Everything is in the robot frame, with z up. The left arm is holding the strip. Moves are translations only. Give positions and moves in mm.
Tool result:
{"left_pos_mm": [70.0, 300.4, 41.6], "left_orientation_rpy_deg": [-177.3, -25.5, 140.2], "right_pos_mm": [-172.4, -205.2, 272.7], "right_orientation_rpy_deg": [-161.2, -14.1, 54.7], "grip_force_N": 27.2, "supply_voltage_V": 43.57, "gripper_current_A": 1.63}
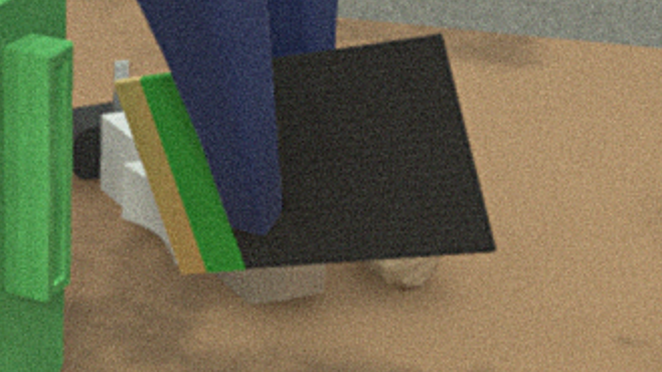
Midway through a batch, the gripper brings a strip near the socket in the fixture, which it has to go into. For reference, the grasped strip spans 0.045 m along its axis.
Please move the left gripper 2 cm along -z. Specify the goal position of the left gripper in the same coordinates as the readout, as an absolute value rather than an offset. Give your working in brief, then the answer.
Now at [70.0, 300.4, 41.6]
Move by [0.0, 0.0, -20.0]
x: 70.0 + 0.0 = 70.0
y: 300.4 + 0.0 = 300.4
z: 41.6 - 20.0 = 21.6
=> [70.0, 300.4, 21.6]
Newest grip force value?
27.2 N
